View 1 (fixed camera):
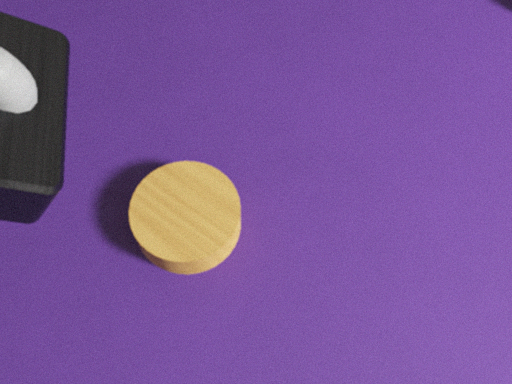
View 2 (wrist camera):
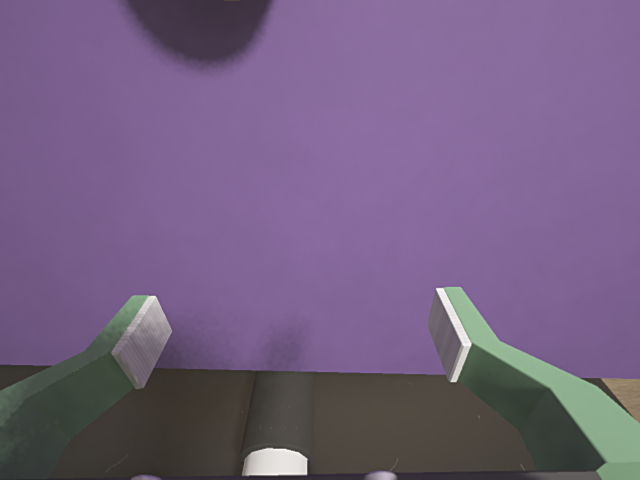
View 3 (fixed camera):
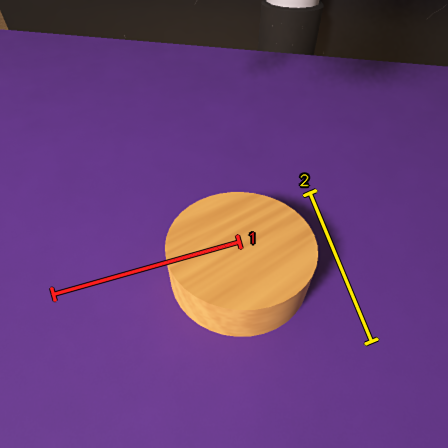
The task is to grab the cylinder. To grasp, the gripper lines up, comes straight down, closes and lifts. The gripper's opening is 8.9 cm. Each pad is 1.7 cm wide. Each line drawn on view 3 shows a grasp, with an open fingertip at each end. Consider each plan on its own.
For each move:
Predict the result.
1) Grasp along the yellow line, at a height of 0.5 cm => The fingers miss it, and close on air.
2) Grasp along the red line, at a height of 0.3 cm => A finger hits the cylinder on the way in.
